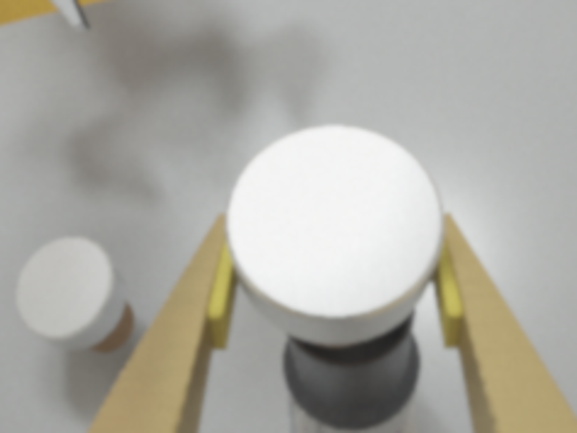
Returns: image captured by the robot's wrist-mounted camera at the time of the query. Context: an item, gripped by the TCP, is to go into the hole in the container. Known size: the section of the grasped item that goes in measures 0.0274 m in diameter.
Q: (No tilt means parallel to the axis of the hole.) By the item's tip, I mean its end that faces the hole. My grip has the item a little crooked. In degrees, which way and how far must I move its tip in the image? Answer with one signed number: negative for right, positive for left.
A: -2°
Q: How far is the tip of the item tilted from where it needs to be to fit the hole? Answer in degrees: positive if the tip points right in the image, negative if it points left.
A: -2°
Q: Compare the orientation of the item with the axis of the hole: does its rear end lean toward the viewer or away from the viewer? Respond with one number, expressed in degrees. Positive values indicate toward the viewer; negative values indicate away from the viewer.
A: 1
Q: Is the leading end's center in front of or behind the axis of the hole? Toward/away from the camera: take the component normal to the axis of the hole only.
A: Behind
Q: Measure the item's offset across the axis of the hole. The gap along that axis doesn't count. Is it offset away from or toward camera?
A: Away
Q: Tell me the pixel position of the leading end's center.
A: x=335, y=294
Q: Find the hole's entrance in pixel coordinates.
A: x=348, y=301
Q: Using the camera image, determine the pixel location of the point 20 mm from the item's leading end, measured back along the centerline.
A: x=334, y=258
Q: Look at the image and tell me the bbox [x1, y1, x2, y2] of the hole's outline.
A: [285, 245, 411, 362]
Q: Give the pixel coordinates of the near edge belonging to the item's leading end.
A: x=338, y=346
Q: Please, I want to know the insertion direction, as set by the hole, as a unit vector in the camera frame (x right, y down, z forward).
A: [0.02, 0.49, 0.87]
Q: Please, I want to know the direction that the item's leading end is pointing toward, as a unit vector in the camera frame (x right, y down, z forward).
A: [-0.01, 0.48, 0.88]
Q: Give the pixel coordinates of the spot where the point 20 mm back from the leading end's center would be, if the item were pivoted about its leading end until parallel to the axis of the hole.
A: x=331, y=256
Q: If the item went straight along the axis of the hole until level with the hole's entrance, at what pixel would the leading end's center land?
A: x=335, y=298
